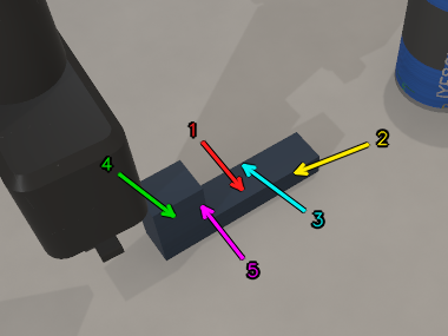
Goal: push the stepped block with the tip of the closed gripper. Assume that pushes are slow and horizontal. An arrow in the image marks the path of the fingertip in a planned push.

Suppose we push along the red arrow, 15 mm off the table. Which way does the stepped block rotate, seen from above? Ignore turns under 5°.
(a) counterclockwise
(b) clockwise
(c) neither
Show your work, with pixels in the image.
The push goes from (203, 142) to (241, 188).
In the image, it goes mostly down.
The center of mass is at (212, 197).
The push's line passes right of the center of mass.
Pushing down, right of the center of mass, turns it clockwise.
Answer: b
